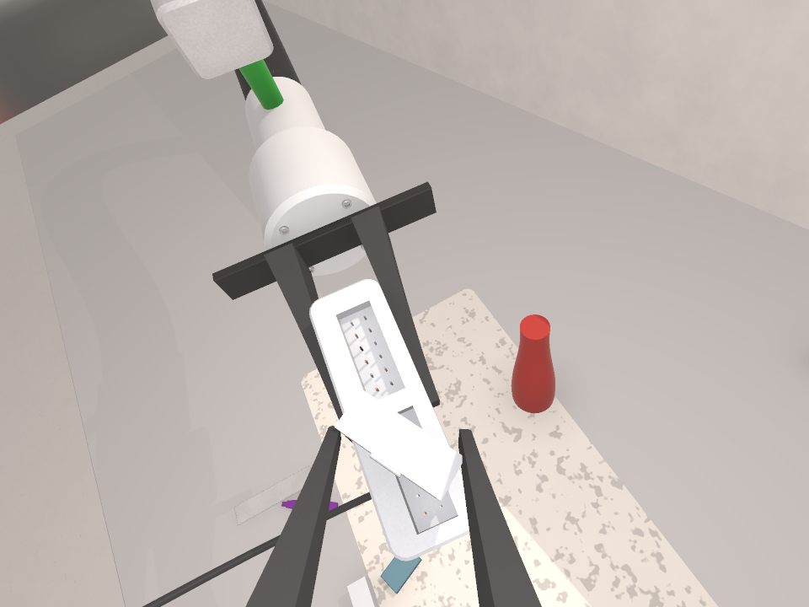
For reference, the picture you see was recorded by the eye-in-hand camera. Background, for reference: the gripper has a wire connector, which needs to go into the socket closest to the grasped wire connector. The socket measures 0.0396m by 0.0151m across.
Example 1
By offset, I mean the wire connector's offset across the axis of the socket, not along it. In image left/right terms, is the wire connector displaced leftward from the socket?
Yes
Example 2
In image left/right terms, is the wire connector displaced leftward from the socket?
Yes
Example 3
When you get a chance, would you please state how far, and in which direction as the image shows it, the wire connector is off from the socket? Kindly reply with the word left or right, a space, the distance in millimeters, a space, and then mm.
left 5.2 mm
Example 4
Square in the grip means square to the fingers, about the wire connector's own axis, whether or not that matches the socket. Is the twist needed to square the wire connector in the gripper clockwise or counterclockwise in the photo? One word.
counterclockwise
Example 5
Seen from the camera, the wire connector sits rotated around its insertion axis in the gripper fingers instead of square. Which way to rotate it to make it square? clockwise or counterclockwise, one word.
counterclockwise
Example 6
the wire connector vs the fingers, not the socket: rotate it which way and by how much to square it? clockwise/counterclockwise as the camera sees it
counterclockwise, 31.5°
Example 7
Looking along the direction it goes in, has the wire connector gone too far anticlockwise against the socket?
Yes
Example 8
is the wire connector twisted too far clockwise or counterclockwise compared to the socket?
counterclockwise
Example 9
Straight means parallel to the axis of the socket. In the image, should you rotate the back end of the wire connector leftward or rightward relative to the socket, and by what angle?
Leftward, 8.5°
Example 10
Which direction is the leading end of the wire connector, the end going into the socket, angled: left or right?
left
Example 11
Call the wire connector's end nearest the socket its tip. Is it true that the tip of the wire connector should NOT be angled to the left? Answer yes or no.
yes
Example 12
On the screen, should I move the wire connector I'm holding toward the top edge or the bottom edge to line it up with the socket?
bottom
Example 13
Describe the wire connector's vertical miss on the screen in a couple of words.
Too far up
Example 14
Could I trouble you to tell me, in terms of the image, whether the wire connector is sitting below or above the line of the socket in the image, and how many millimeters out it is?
Above, 6.5 mm
